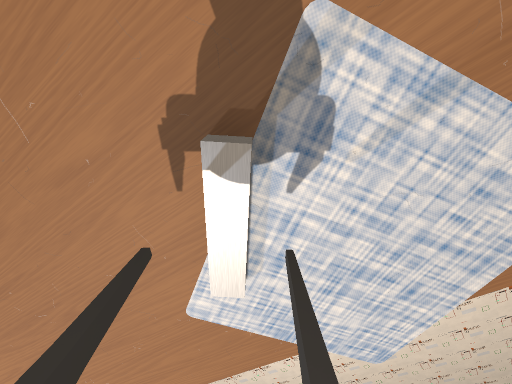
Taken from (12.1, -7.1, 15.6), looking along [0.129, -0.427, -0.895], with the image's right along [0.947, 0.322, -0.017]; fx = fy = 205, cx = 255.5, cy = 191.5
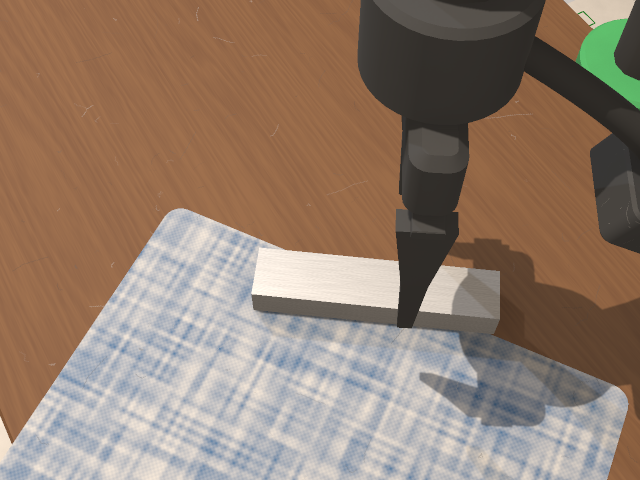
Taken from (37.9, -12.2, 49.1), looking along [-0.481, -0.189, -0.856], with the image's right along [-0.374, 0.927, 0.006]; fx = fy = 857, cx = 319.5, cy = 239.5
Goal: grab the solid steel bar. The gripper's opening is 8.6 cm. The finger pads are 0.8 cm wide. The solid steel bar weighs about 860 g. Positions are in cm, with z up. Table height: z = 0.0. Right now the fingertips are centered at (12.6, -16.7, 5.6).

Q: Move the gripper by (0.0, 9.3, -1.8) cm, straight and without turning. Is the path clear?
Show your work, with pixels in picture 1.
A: Path of the gripper's tip: (217, 252) to (267, 99)
Height above the table: 5.6 cm to 3.8 cm
Nothing is in the way.
Answer: Yes.

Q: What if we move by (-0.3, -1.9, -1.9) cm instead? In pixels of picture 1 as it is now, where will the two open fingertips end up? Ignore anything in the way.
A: (156, 250) and (270, 252)

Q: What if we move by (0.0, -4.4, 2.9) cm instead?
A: (120, 337) and (262, 340)
